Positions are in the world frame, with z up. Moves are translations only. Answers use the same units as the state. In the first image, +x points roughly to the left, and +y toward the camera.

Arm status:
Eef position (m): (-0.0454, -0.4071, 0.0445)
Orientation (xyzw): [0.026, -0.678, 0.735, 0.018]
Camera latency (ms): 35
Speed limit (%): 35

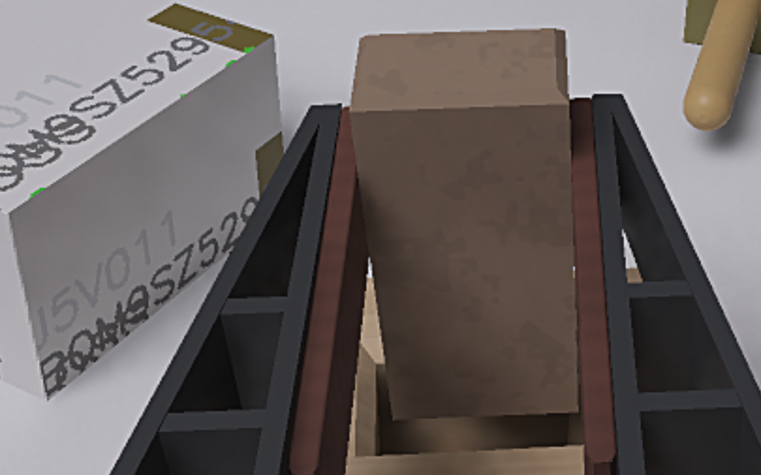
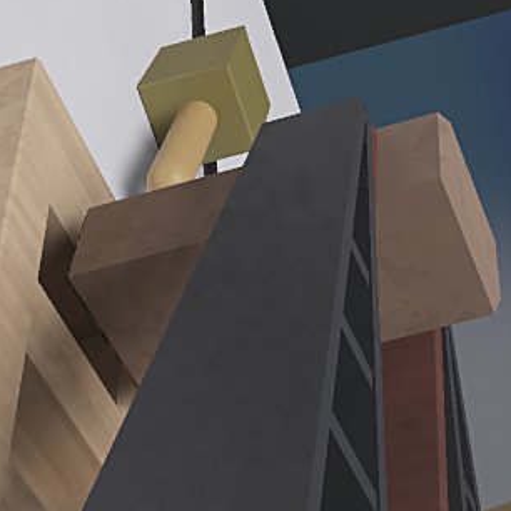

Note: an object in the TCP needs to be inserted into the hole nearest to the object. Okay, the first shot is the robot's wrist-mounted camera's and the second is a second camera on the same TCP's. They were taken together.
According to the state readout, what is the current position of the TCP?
(-0.0454, -0.4071, 0.0445)
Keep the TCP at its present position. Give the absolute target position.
(-0.0454, -0.4071, 0.0445)
